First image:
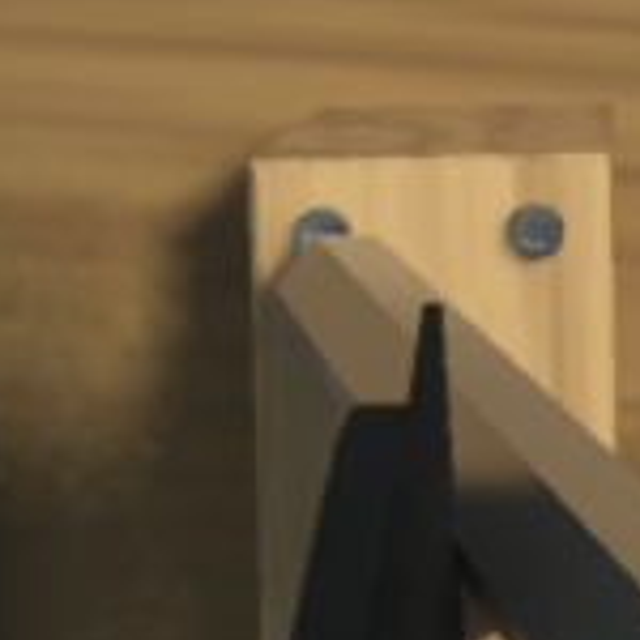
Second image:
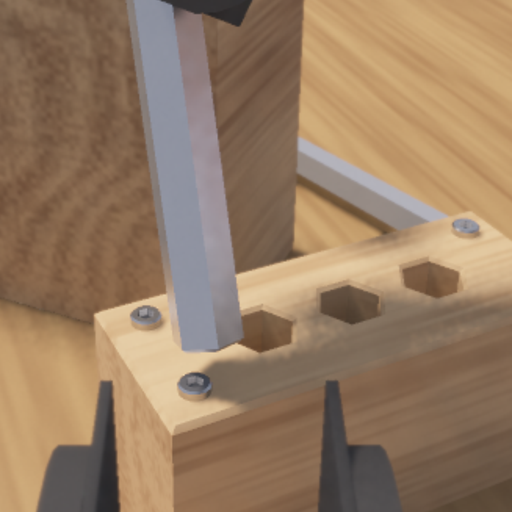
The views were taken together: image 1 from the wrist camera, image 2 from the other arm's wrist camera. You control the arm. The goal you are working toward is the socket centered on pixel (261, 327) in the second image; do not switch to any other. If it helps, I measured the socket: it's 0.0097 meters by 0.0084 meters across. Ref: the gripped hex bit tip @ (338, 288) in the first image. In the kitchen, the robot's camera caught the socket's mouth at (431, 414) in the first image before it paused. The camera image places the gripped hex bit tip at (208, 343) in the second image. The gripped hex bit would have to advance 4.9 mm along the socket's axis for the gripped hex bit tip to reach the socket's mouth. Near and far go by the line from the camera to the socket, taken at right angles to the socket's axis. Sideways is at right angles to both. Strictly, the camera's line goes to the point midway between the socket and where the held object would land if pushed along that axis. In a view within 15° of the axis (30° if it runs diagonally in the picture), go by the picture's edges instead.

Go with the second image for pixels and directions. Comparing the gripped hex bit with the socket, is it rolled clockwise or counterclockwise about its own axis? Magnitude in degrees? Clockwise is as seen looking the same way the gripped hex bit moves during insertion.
Counterclockwise, 22 degrees
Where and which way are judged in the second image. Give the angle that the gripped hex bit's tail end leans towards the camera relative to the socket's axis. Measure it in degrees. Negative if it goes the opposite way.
-20
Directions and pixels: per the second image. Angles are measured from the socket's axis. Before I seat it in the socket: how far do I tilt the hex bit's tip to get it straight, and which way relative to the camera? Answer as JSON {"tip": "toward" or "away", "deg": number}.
{"tip": "away", "deg": 20}
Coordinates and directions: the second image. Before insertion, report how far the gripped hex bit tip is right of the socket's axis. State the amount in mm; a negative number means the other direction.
-7
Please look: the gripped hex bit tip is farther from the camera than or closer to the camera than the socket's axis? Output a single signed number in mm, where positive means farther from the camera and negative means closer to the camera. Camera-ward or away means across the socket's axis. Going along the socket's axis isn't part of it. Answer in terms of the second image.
-10
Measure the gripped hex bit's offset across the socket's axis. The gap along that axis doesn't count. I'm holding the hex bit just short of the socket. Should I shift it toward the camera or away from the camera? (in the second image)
I should shift it away from the camera.
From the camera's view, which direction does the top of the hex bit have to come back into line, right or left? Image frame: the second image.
Right
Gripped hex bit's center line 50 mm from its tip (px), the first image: (574, 562)
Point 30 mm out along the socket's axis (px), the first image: (371, 579)
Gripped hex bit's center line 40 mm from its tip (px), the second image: (165, 23)
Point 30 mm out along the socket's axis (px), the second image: (266, 127)
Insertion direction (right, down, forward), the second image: [-0.01, 0.90, 0.44]
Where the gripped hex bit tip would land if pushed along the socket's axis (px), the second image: (208, 374)
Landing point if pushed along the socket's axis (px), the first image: (349, 273)
